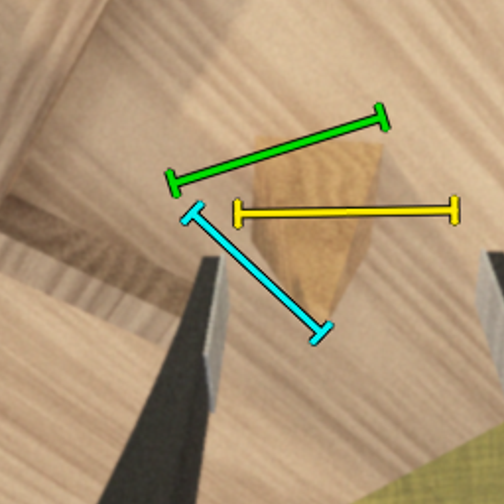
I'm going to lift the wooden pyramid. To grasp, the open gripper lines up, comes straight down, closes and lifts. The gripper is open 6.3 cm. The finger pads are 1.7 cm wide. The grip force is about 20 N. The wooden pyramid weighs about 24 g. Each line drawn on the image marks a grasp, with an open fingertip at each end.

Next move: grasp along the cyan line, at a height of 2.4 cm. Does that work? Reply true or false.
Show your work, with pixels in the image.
Open fingertips: (192, 212) and (321, 333)
Way in: clear.
The fingers overlap it by 0.9 cm from their tips.
They meet a corner or a slope.
That's too steep for friction to hold.
Answer: false
